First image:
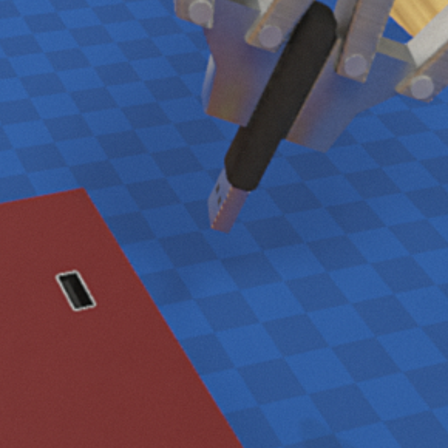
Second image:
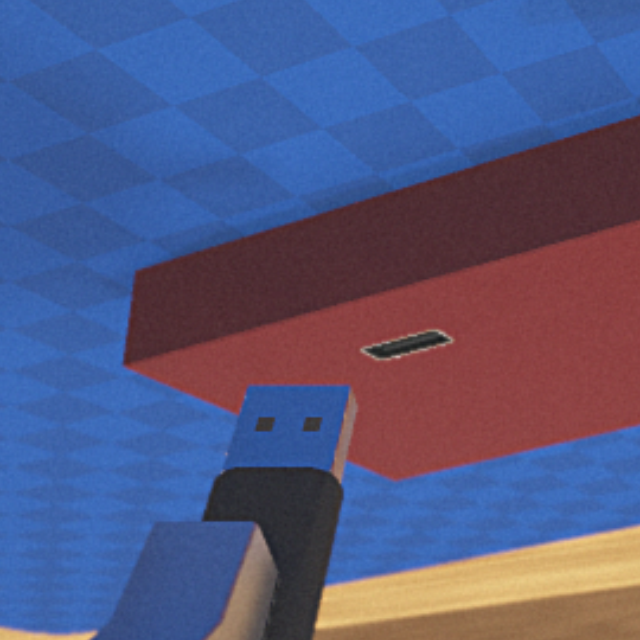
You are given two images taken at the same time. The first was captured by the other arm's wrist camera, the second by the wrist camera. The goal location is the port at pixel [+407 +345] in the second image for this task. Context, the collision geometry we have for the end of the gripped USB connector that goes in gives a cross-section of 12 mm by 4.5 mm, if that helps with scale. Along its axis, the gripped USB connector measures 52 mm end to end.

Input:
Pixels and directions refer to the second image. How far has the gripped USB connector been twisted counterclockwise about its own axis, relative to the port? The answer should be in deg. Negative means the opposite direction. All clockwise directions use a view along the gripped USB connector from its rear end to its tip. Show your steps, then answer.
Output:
Across its tip, its midline runs from [252, 395] to [354, 395]
Matched to the port, that would run from [260, 407] to [347, 382]
So it's rolled about 23° clockwise
So: -23
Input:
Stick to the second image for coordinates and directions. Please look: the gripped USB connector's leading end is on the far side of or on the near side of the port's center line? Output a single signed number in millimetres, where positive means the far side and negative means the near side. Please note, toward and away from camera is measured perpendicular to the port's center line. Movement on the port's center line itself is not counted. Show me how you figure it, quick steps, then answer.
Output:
The second image: tip at [303, 395], port at [407, 345]
The first image: tip at [217, 217], port at [75, 290]
Let g be the gap along the axis, d the offset away from the second image's camera, and s the offset to the right in the second image
s ≈ -13.0 mm
In the second image it looks 5.6 mm out along the axis: 0.92 g + 0.39 d + 0.02 s = 5.6
In the first image it looks 31.6 mm across the axis (right is positive): -0.98 d - 0.21 s = 31.6
Solving: g = 18.9 mm, d = -29.5 mm
So: -29.5
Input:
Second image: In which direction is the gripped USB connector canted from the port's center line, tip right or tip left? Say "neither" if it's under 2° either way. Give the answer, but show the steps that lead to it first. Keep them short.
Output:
Tip at [303, 395]
10 mm back along its center line: [284, 468]
If it were straight, that would be at [299, 479]
The difference has a component of 14.1 px left
At about 9.34 px/mm, that's 14.1 / 9.34 = 1.5 mm
Its rear end leans asin(1.5 / 10) = 9° that way, so its tip points right
So: Right
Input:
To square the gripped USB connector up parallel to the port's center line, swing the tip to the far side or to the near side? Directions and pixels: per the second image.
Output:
Near side
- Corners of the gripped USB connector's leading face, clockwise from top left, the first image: [206, 200], [224, 206], [228, 234], [210, 229]
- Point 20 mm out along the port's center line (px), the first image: [79, 224]
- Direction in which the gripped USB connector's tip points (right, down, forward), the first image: [-0.32, 0.75, 0.58]
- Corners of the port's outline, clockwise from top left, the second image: [361, 349], [435, 329], [452, 340], [380, 359]
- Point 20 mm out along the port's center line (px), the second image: [406, 477]
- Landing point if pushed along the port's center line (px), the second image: [311, 251]
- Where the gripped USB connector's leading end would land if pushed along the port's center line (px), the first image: [207, 279]
